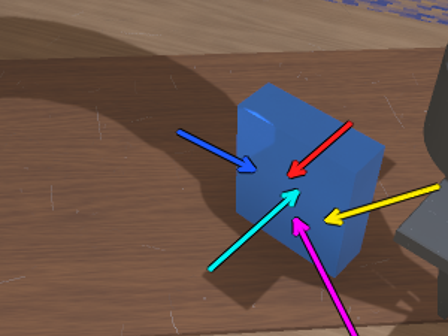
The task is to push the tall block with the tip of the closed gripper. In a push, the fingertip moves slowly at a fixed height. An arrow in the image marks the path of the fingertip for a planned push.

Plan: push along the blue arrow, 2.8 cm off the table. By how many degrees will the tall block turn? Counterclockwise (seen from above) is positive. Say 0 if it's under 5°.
0

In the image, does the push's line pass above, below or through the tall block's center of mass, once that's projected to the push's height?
Through it

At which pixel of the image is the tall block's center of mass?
[302, 182]

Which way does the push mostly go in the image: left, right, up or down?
right
